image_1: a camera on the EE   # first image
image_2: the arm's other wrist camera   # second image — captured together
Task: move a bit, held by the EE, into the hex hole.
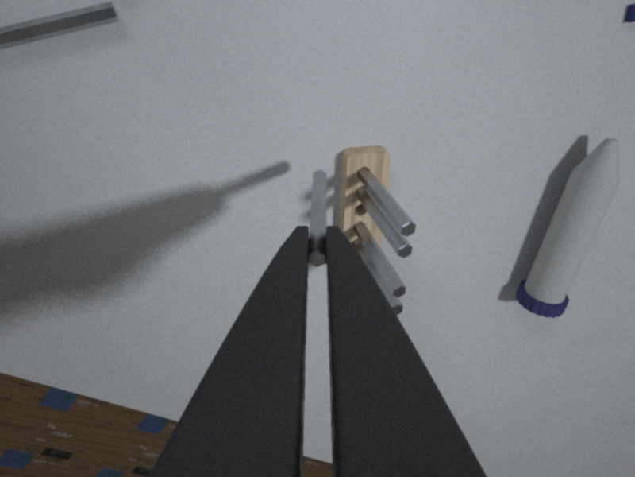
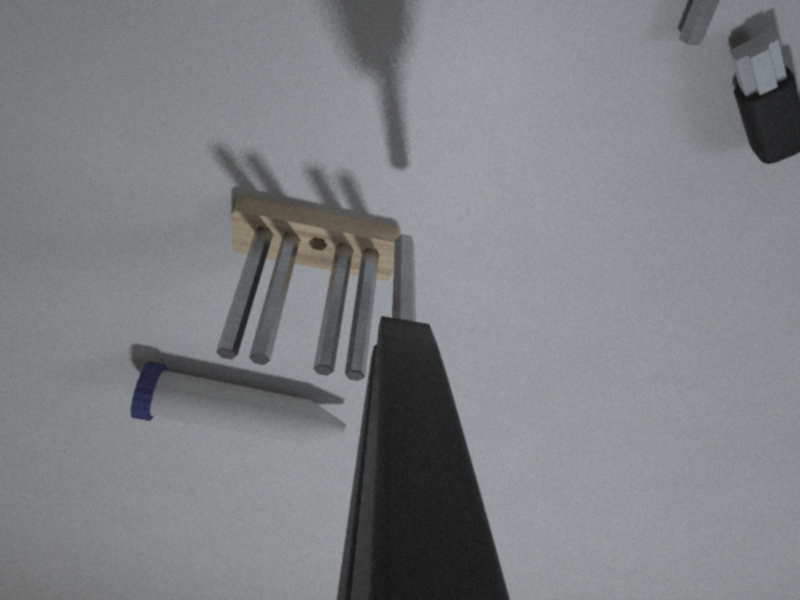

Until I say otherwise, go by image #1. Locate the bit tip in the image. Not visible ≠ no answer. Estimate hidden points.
(319, 175)
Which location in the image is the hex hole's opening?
(360, 210)
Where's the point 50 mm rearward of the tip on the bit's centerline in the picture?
(318, 227)
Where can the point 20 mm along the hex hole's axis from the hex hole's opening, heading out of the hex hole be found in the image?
(372, 227)
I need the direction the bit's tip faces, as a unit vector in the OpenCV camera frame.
[0.02, -0.54, 0.84]
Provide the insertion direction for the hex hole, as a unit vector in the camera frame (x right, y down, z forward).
[-0.23, -0.52, 0.82]
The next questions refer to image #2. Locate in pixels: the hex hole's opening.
(317, 243)
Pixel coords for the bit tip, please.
(404, 241)
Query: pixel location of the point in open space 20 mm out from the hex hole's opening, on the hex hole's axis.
(310, 277)
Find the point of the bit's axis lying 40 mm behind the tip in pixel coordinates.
(404, 303)
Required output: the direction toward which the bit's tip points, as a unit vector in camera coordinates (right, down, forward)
[0.01, -0.58, 0.81]
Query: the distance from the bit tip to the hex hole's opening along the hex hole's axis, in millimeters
20 mm
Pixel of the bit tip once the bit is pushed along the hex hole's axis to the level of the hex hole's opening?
(407, 208)
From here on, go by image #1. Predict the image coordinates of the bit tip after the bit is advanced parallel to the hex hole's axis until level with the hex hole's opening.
(311, 161)
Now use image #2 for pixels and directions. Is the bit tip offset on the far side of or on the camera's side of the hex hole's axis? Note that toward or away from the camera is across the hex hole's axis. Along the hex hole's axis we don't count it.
Camera's side
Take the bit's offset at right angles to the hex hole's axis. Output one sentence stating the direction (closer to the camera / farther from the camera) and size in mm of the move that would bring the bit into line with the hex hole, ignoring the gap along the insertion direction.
Move it 28 mm farther from the camera.
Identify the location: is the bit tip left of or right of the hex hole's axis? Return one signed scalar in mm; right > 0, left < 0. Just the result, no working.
+35
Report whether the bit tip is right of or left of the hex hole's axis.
Right
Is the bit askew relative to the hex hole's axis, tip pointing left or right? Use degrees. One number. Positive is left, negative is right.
+0.3
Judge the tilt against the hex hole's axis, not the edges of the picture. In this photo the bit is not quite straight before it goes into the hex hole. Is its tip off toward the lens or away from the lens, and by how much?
Away from the lens, 14.4°
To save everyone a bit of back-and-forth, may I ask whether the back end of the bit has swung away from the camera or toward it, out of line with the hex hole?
Toward
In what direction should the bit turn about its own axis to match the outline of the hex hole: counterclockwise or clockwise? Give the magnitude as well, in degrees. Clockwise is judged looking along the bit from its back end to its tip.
Counterclockwise, 0.5°
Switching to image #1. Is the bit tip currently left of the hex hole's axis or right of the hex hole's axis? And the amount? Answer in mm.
Left, 30 mm
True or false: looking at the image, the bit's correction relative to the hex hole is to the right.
True
